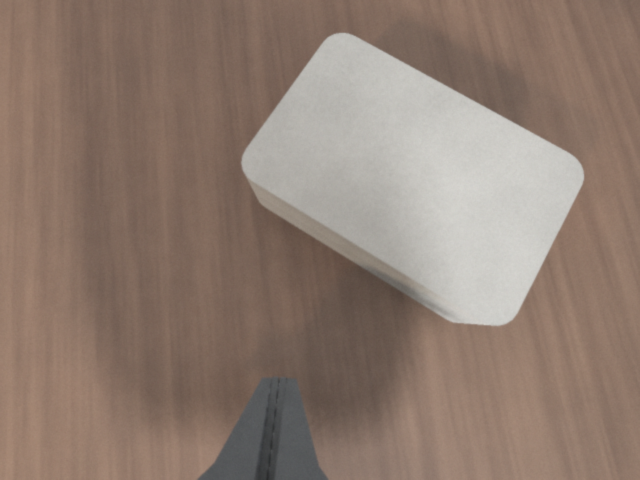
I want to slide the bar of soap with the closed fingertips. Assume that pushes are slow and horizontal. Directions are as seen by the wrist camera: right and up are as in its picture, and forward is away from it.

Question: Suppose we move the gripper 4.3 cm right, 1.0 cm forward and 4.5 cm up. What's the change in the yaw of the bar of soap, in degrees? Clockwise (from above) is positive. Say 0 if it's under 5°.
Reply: -18
